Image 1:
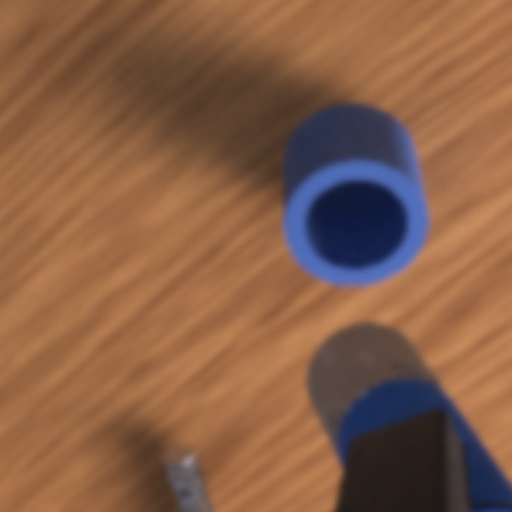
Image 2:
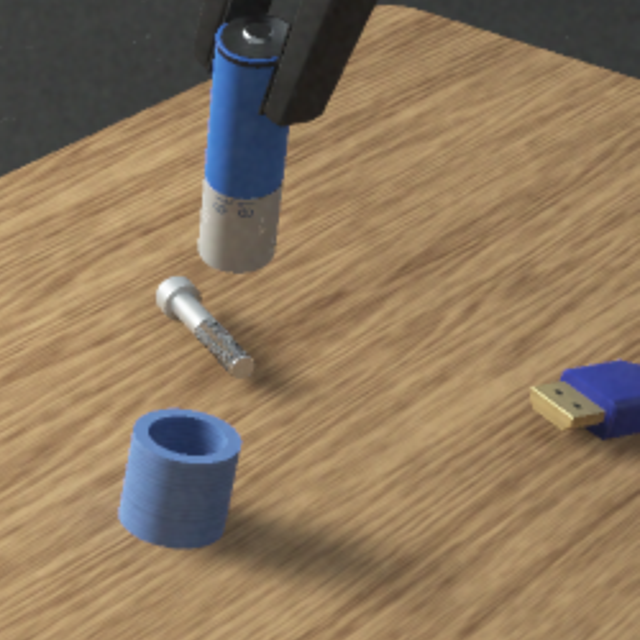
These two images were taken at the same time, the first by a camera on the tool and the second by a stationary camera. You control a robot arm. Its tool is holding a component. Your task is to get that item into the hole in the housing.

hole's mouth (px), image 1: (356, 225)
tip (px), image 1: (363, 376)
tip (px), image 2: (236, 250)
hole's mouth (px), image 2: (187, 435)
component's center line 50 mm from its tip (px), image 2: (257, 36)
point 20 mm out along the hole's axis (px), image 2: (203, 348)
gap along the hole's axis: 43.3 mm
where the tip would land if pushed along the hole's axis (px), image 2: (199, 444)
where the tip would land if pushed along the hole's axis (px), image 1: (346, 206)

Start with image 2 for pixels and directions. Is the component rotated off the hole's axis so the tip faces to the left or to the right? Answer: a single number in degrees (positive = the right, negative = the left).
4

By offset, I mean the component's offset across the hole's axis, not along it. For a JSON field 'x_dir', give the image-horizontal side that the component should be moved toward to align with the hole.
left

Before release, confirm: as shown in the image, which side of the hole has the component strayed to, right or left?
Right

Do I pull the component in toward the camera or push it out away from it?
Push it out away from the camera, 2.5 mm.

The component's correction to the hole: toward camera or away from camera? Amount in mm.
Away from camera, 2.5 mm.

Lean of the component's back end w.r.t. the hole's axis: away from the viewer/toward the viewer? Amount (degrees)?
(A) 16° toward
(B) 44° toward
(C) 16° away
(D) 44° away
A

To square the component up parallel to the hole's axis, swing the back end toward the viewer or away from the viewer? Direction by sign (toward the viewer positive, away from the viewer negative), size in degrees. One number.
-16
